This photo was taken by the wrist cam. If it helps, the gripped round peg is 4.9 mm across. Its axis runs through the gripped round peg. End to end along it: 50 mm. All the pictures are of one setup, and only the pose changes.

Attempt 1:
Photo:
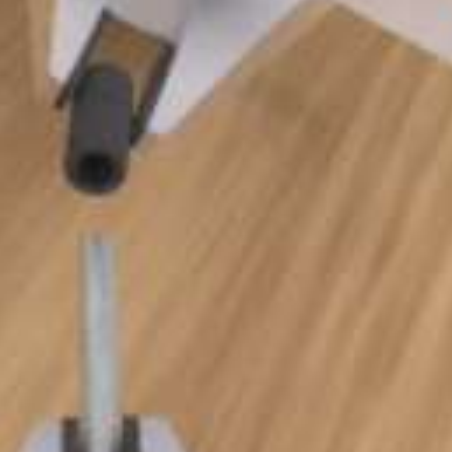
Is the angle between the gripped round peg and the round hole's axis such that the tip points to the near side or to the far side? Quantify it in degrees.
Far side, 4 degrees

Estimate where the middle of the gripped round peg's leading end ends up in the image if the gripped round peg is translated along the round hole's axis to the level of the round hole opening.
(99, 210)

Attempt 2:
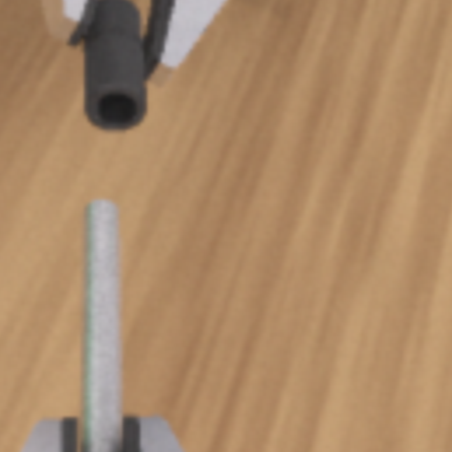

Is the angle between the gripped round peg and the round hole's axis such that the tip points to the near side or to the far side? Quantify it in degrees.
Far side, 2 degrees

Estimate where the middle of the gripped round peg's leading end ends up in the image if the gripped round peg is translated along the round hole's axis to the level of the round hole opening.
(98, 130)

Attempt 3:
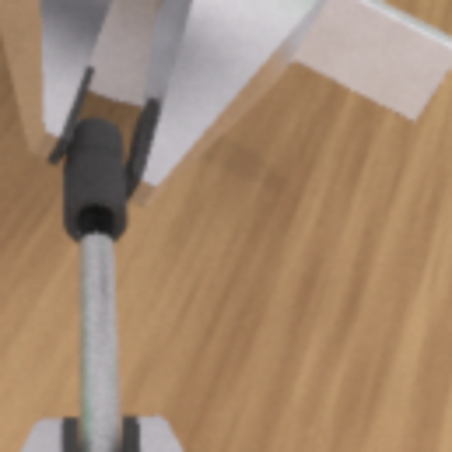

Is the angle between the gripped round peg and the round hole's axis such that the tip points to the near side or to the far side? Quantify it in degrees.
0 degrees

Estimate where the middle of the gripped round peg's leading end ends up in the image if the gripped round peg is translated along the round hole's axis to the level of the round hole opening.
(95, 222)

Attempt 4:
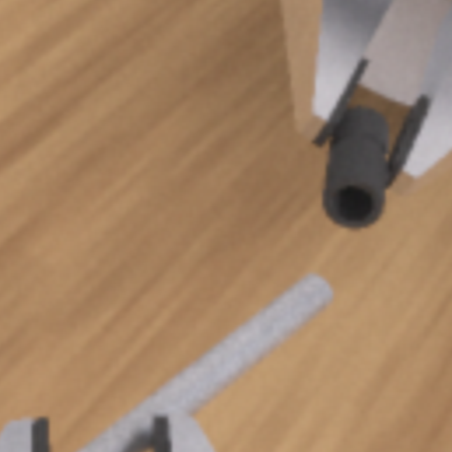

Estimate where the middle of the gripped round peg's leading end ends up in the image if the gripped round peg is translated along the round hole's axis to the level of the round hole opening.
(331, 186)

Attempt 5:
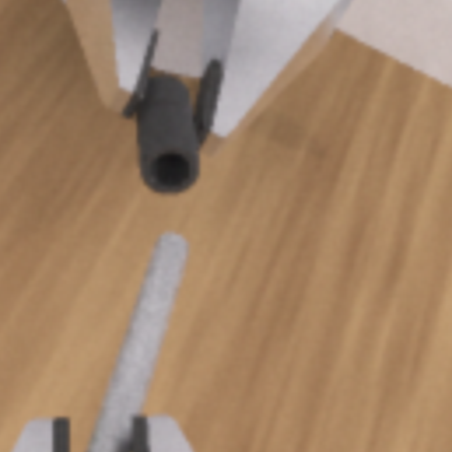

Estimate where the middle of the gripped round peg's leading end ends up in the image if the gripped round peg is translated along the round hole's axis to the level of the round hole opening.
(164, 166)

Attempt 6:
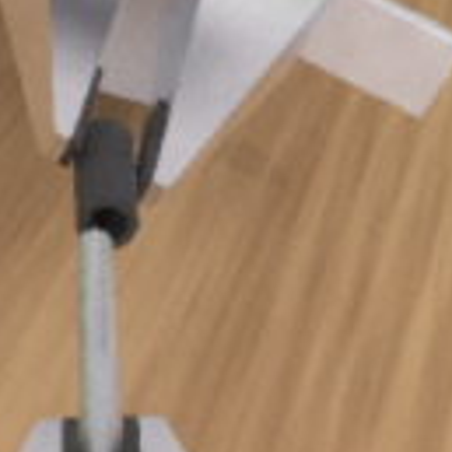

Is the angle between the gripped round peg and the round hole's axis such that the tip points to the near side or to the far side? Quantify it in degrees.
0 degrees

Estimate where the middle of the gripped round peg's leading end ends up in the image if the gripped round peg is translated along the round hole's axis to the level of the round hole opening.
(93, 220)

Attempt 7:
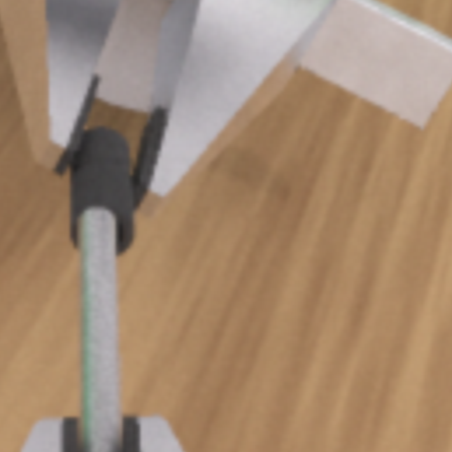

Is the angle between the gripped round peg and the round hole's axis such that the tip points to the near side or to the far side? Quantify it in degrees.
Near side, 6 degrees

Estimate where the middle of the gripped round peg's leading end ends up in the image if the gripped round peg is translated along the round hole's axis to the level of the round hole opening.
(96, 207)

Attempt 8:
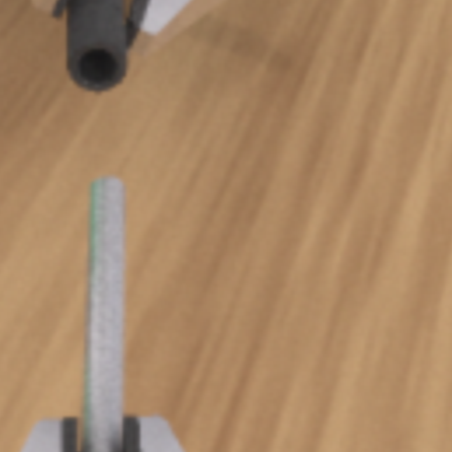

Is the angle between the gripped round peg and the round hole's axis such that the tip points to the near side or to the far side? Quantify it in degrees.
Near side, 13 degrees

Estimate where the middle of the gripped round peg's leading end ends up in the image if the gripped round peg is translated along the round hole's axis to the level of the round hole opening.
(103, 84)
